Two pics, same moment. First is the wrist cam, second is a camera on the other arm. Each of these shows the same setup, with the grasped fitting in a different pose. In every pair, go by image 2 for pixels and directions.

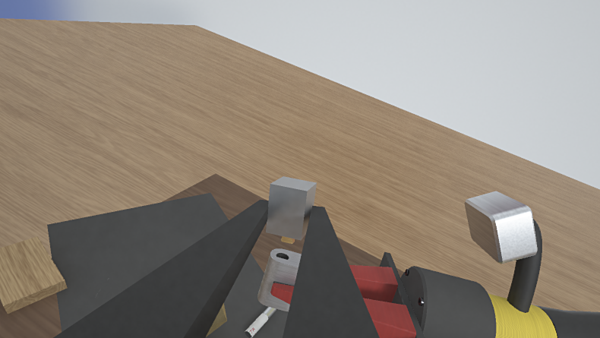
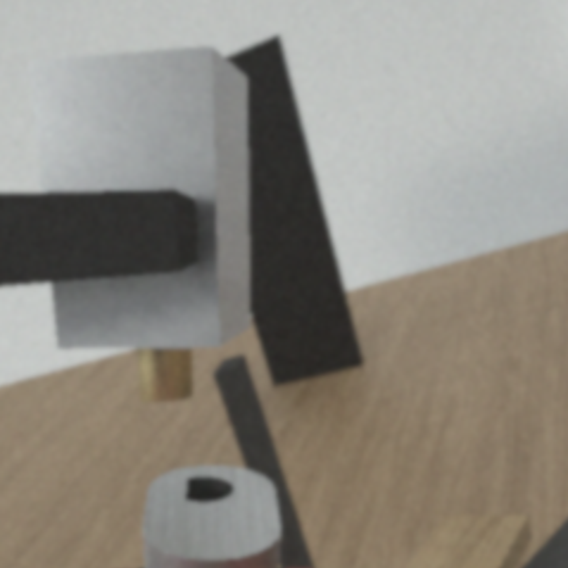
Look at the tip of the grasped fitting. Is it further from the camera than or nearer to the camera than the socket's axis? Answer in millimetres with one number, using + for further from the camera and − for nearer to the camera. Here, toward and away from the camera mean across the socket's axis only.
-0.3

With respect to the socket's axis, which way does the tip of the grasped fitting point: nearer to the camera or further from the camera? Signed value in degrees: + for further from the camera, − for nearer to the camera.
-10

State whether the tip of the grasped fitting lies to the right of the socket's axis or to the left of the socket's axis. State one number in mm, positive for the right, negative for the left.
-5.2

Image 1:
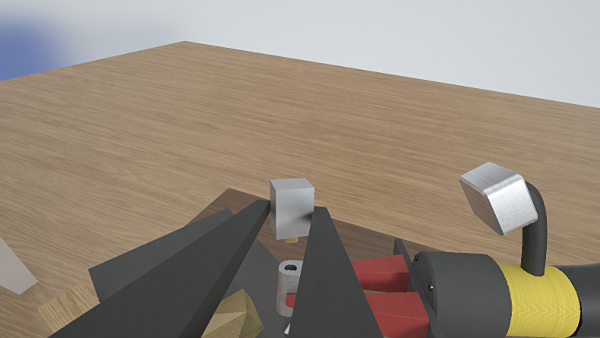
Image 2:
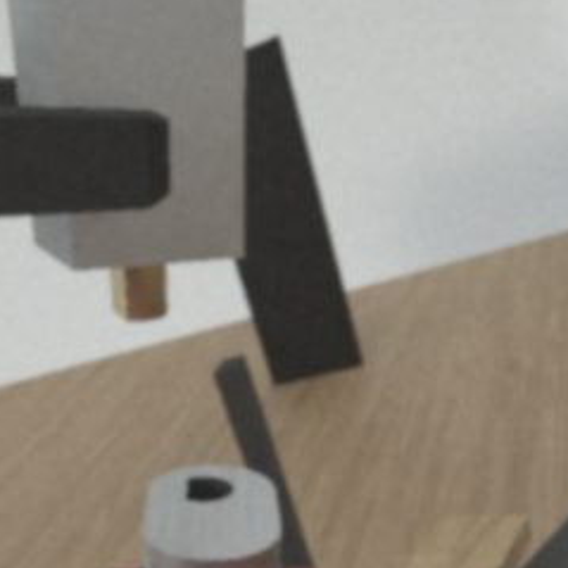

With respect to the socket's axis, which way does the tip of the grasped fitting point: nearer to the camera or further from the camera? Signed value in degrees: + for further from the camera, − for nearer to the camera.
-3

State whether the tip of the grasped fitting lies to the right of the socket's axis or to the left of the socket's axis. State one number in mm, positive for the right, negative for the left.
-8.3

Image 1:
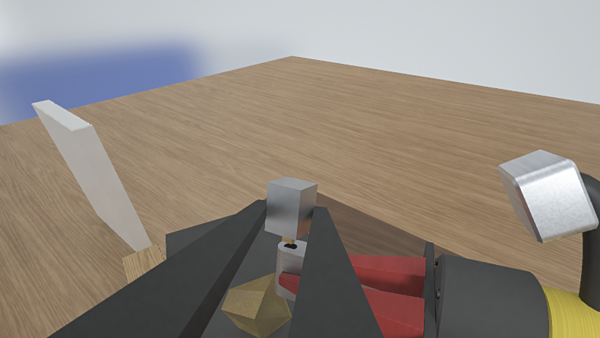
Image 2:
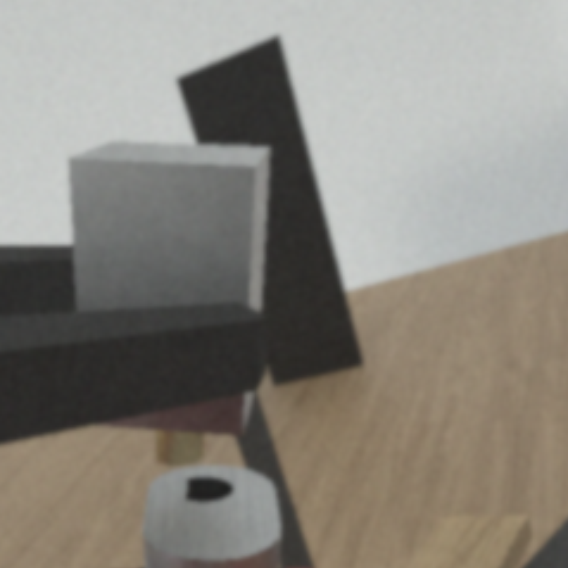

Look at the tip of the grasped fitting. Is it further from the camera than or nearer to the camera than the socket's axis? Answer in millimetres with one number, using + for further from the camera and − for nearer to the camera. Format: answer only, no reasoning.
0.2

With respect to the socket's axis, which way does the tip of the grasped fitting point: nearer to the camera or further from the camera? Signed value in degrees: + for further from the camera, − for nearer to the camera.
-1

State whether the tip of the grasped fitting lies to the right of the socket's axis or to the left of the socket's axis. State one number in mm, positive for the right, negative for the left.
-3.8
